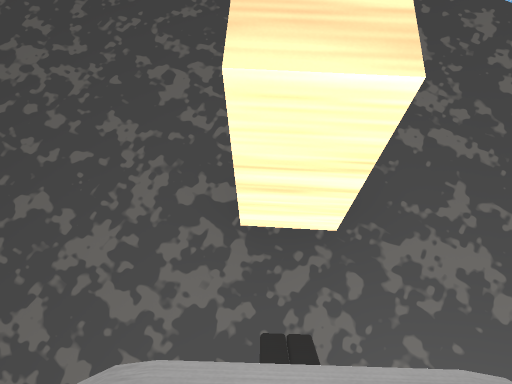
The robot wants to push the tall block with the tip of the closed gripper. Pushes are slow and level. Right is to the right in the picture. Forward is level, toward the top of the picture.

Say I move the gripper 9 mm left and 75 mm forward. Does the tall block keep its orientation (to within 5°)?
No.

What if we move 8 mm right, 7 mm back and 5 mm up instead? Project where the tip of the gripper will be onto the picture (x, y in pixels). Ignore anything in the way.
(312, 383)
